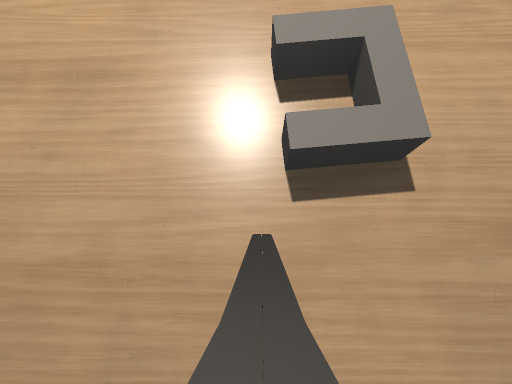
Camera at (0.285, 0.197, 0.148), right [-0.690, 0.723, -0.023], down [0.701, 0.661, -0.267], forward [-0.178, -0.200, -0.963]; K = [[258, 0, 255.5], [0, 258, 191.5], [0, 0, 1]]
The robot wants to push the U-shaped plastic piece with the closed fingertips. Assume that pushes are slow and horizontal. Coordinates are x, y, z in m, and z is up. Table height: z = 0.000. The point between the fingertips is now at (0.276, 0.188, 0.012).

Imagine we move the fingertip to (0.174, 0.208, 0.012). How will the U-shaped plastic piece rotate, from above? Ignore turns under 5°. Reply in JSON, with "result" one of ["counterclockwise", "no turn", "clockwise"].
{"result": "counterclockwise"}

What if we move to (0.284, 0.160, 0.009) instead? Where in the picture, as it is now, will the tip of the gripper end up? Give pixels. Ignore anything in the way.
(214, 213)
